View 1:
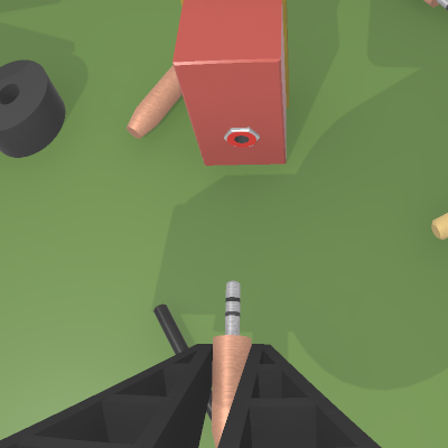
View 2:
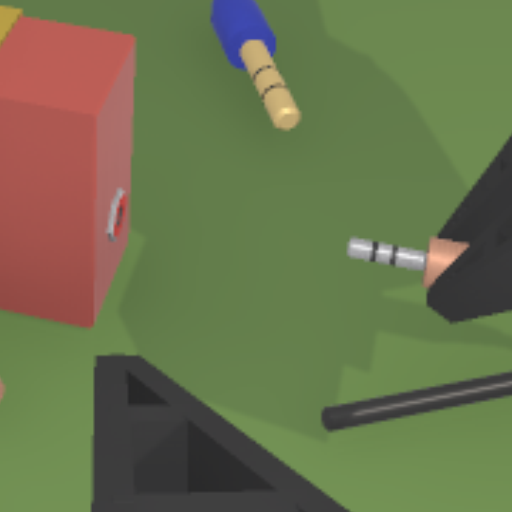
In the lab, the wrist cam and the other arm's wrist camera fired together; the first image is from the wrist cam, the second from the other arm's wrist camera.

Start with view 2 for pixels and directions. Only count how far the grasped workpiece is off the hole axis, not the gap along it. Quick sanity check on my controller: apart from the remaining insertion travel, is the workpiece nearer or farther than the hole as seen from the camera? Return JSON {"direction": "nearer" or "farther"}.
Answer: {"direction": "nearer"}
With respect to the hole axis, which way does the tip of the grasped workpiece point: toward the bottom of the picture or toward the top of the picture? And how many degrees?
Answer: 0°
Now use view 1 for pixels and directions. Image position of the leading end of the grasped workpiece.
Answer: x=233, y=282
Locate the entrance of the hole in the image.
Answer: x=241, y=139
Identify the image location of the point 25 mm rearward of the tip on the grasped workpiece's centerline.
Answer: x=231, y=384
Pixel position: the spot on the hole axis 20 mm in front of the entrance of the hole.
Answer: x=238, y=203
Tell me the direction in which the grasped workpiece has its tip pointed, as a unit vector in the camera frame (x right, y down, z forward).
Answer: [-0.03, -0.92, 0.40]
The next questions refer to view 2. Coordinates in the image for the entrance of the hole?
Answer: x=119, y=215
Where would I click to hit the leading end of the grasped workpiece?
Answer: x=348, y=246
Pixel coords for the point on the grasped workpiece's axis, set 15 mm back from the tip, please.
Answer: x=432, y=263
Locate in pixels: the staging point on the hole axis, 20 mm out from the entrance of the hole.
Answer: x=223, y=236
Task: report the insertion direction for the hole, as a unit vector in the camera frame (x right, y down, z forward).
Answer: [-0.97, -0.17, 0.19]
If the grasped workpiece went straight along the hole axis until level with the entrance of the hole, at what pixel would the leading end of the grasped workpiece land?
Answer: x=120, y=201
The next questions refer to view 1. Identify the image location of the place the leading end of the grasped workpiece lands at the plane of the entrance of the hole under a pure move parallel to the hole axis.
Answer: x=239, y=132
